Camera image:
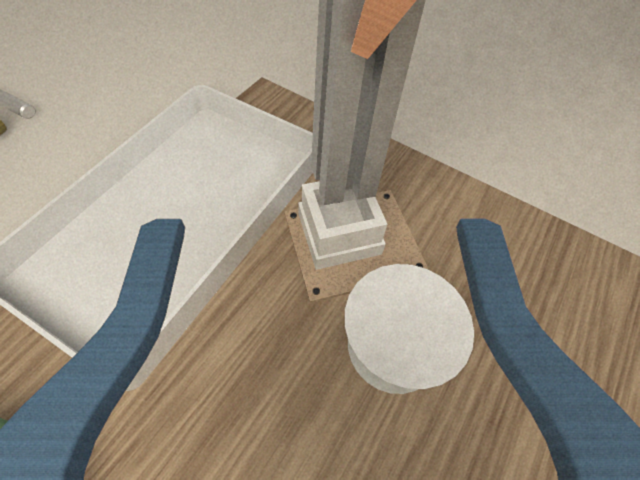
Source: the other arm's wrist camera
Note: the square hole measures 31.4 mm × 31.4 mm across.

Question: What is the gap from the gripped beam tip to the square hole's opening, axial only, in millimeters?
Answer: 27 mm

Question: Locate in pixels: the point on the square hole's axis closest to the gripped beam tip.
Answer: (347, 176)

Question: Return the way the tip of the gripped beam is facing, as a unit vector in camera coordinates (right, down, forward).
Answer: [-0.05, 0.58, 0.82]

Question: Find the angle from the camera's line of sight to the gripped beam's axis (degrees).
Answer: 43°

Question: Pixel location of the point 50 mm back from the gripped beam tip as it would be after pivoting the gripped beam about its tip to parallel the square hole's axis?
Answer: (351, 111)

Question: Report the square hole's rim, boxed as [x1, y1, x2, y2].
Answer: [313, 181, 375, 229]

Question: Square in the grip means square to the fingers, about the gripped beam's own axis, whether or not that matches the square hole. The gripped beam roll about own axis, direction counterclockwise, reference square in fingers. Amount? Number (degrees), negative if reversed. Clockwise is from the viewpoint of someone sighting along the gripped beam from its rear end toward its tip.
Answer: 25

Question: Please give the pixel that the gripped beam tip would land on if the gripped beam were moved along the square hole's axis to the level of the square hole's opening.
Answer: (338, 208)

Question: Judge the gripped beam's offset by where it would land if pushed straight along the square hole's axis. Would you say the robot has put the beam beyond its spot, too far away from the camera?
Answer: No

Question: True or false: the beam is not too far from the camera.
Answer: True

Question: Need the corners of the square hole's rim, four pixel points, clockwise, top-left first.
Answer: (313, 189), (358, 181), (375, 218), (326, 229)

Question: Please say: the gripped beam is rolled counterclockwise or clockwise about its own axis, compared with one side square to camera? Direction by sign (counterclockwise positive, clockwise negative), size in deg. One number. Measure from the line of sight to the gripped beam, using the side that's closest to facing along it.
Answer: 22

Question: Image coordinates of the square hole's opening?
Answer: (343, 204)

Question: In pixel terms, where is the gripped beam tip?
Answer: (342, 181)

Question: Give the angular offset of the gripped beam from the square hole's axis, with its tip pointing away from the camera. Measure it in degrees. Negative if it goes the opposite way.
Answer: -2
